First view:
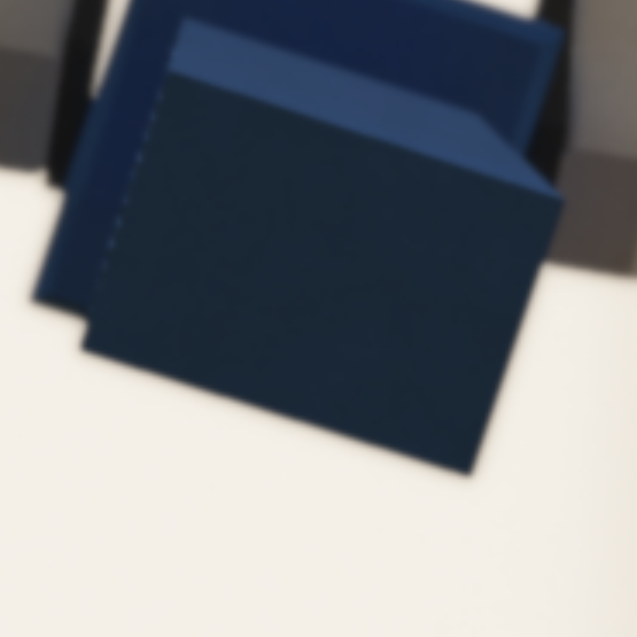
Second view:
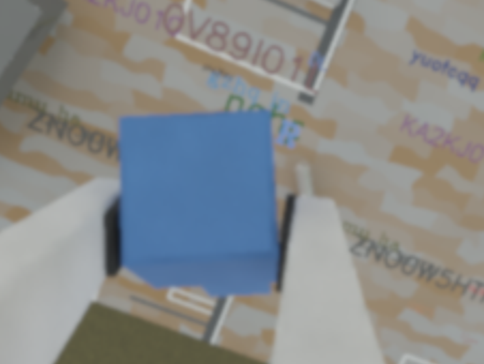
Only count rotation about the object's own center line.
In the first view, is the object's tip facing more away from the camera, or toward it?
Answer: Toward

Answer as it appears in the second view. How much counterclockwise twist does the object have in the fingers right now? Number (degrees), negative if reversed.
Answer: 8

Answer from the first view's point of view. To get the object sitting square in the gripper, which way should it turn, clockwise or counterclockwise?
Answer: Counterclockwise
